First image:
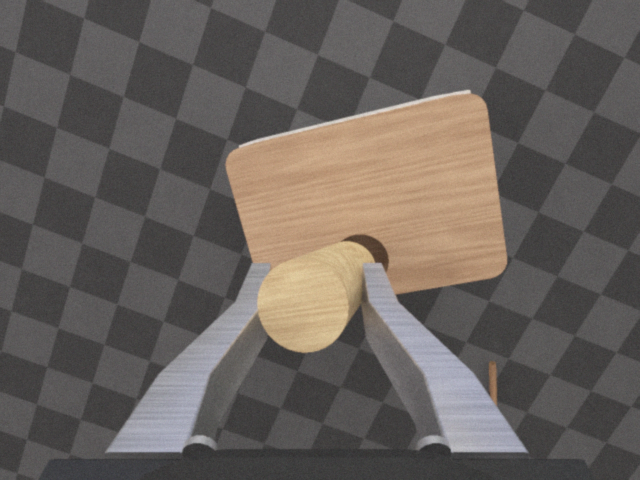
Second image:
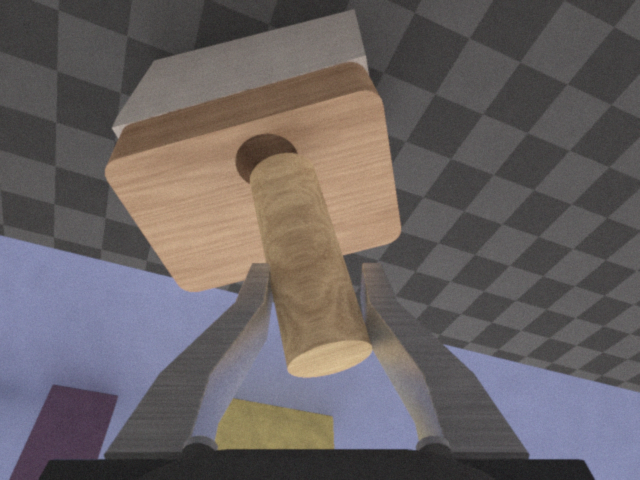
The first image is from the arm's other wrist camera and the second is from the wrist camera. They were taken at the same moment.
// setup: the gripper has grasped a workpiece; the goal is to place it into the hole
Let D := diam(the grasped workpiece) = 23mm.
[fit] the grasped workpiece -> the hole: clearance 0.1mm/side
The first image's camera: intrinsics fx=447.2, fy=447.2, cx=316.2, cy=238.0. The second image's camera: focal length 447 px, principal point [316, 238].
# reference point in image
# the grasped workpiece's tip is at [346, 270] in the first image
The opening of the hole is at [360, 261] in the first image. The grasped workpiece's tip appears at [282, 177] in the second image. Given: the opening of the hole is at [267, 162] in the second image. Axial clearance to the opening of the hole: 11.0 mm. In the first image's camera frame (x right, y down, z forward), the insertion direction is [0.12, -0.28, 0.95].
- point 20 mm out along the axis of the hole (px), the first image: [359, 279]
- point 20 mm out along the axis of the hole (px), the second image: [269, 194]
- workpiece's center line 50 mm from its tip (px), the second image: [315, 303]
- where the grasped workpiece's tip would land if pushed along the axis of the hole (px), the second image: [281, 161]
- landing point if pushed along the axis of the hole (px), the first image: [348, 261]
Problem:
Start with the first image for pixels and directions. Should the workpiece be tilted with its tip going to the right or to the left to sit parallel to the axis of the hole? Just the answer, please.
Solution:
left
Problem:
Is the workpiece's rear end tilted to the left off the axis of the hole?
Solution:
yes
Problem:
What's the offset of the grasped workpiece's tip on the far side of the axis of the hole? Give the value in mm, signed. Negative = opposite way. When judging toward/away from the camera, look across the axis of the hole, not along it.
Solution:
1
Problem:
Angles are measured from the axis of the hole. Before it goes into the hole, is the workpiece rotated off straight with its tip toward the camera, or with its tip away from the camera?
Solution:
It's rotated with its tip away from the camera.
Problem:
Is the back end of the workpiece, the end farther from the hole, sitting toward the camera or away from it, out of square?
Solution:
Toward the camera
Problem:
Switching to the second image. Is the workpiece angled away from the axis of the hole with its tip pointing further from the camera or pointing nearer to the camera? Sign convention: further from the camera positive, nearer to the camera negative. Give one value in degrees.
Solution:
-13
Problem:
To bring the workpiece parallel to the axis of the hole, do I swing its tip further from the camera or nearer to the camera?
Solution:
further
